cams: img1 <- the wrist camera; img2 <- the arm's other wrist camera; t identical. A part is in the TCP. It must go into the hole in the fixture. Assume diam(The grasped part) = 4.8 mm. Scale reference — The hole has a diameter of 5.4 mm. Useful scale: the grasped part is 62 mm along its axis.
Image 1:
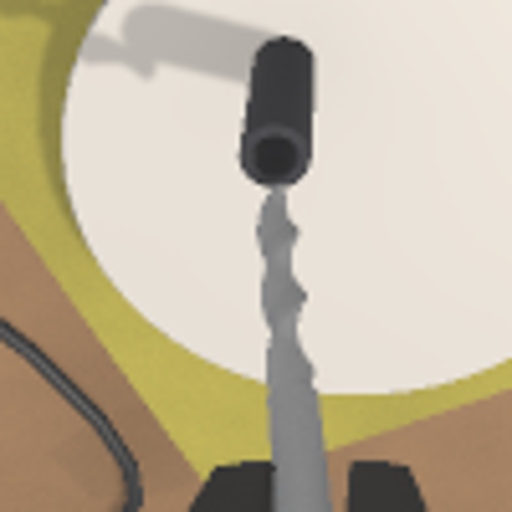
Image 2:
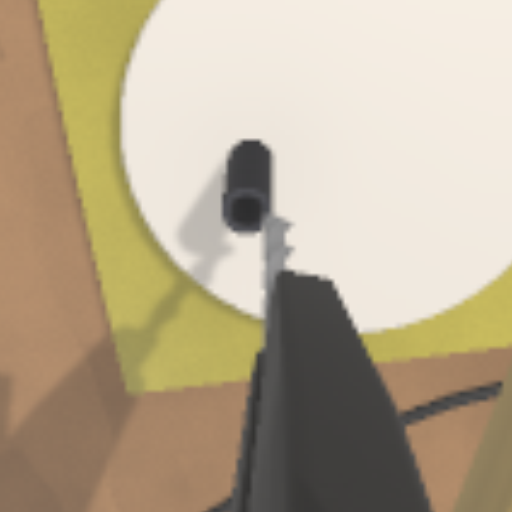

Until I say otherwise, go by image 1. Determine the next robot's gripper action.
Tilt the part's back end 4.8° left, pivoting on its leading end. Shift the part 1 mm left and 5 mm toward the camera. Then guide it straight in.
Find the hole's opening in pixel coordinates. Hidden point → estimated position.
(275,157)
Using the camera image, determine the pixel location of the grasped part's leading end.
(276,202)
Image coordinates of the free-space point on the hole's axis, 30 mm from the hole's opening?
(261,317)
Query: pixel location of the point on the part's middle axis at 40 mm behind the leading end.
(296,437)
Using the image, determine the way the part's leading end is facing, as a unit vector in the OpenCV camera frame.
[-0.16, -0.62, 0.76]
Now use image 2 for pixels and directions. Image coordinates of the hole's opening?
(246,211)
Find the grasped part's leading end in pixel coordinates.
(276,222)
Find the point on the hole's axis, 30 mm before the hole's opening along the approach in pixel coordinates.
(241,292)
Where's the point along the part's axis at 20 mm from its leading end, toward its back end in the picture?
(278,264)
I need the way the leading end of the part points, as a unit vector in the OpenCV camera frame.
[-0.06, -0.43, 0.90]
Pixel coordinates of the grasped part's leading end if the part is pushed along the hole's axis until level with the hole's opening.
(276,218)
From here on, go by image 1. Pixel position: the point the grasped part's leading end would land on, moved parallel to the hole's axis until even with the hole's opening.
(276,195)
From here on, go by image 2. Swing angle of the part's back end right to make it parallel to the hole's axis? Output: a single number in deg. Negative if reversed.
-0.9
